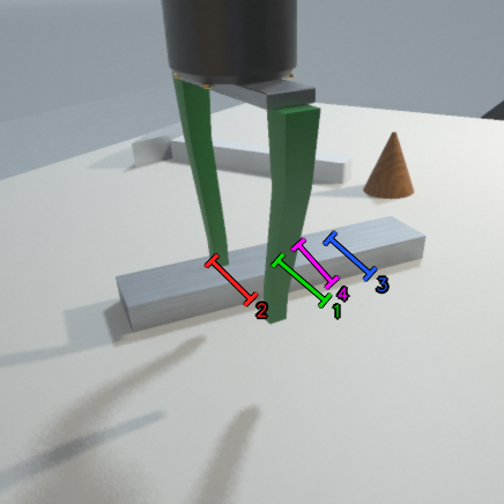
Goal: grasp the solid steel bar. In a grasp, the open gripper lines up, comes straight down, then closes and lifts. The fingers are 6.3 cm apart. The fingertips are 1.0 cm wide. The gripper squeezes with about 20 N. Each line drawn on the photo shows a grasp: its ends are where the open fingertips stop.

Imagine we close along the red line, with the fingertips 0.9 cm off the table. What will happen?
It swings in the fingers, since they grip too far from its center of mass.
